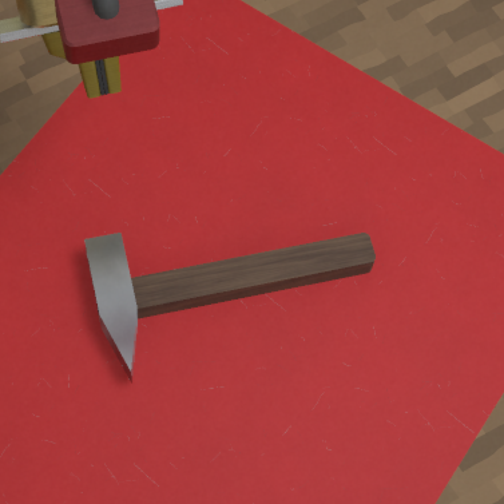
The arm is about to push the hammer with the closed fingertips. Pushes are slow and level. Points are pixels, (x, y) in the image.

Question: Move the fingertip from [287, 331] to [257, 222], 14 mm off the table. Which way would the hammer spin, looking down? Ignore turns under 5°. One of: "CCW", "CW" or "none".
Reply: CCW
